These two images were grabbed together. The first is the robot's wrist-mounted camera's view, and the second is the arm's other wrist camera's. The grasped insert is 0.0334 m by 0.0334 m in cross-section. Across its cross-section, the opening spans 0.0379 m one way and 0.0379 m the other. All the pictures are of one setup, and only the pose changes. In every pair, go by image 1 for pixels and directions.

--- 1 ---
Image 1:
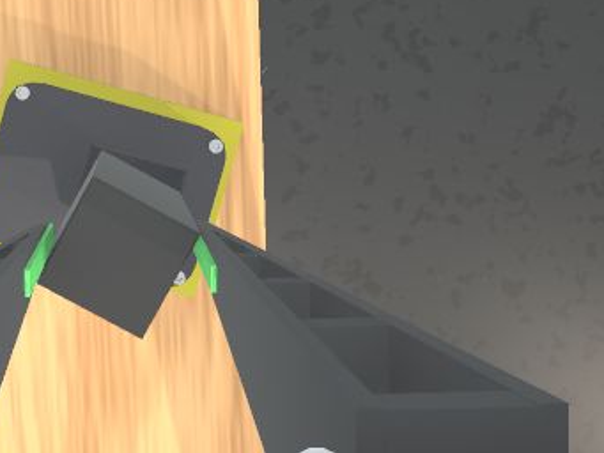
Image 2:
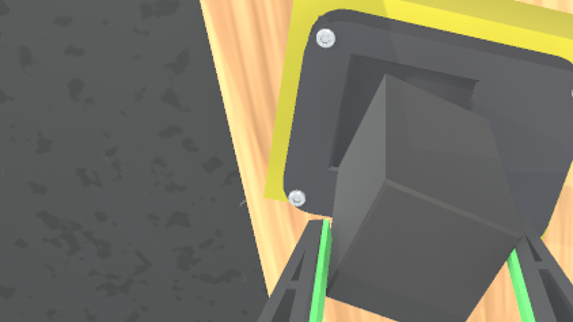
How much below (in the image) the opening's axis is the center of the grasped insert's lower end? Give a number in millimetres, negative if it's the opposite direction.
-0.5
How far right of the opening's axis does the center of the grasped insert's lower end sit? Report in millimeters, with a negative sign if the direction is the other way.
-2.8
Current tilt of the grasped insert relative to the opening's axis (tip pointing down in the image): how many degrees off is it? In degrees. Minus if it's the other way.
0
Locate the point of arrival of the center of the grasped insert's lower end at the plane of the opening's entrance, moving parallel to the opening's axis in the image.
(119, 203)

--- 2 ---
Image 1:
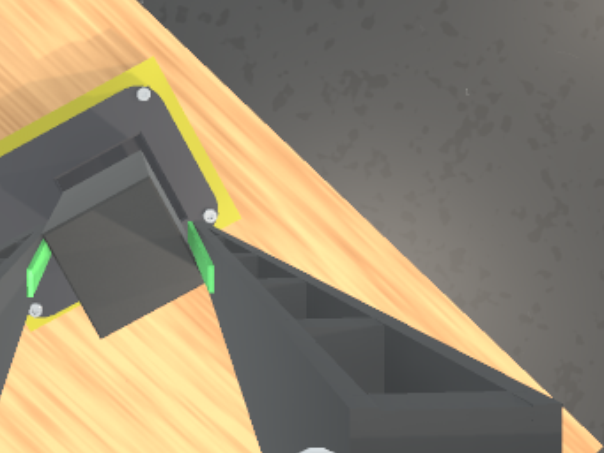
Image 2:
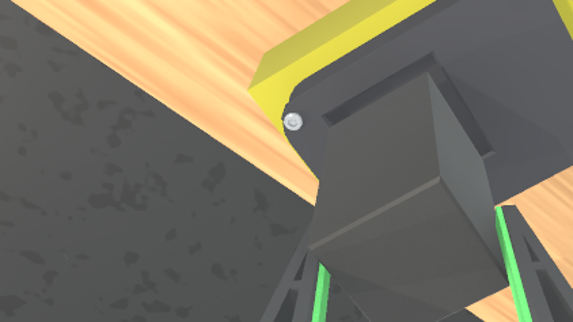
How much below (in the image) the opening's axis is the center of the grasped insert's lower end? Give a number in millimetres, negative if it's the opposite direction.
1.9
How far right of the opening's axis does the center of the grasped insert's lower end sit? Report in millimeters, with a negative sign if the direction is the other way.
1.1
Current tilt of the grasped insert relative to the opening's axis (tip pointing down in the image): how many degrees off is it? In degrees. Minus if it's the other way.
0
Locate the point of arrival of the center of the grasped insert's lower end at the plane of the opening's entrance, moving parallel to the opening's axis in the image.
(123, 203)

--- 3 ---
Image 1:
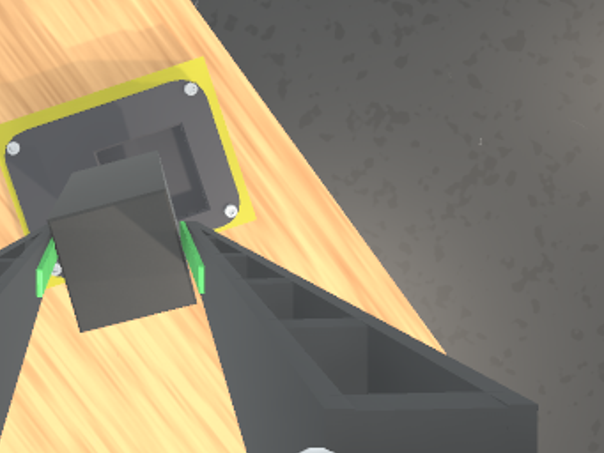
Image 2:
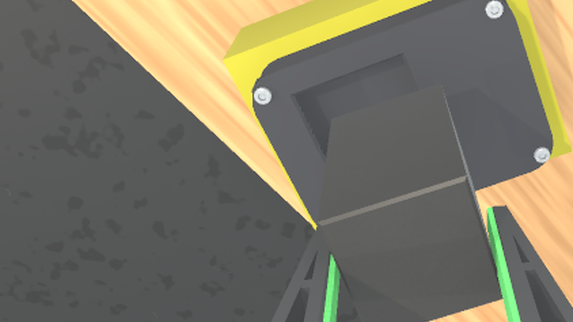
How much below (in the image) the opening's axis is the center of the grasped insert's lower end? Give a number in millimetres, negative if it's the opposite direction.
4.0
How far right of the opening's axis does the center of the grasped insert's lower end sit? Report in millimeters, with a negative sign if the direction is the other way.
-11.0
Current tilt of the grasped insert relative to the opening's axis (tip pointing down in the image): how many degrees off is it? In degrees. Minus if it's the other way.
-3
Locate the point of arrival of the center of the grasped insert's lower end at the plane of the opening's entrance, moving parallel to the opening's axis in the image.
(126, 189)
